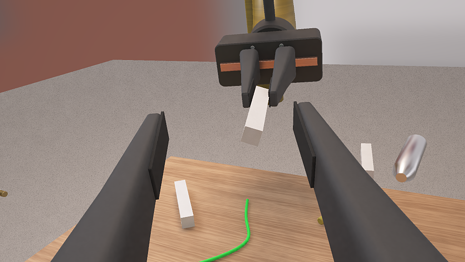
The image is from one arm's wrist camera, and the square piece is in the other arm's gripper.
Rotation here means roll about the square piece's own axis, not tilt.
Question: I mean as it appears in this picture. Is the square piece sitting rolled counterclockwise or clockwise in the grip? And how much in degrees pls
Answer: Clockwise, 21°

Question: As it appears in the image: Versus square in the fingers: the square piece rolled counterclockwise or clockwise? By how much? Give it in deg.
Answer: Clockwise, 21°

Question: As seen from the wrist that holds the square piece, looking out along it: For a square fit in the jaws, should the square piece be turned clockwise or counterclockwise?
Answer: Clockwise
